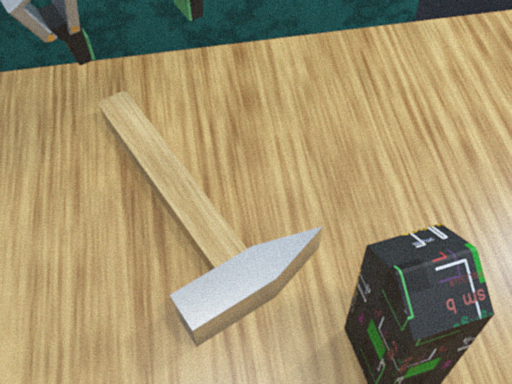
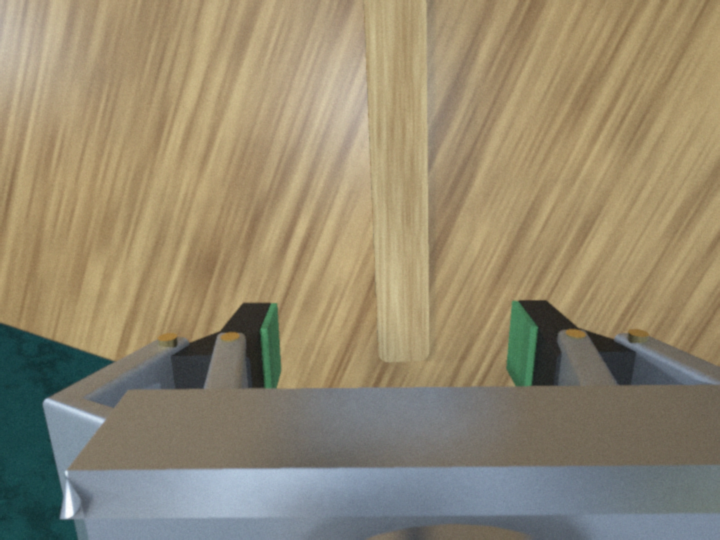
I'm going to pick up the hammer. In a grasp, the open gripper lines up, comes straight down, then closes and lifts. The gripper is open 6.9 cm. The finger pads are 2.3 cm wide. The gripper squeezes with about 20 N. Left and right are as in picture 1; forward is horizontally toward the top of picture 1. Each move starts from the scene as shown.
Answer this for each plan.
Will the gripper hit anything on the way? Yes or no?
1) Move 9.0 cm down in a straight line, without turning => No
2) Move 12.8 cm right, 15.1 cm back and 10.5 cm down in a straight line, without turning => Yes
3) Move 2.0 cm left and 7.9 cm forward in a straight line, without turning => No
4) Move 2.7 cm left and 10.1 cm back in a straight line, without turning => No
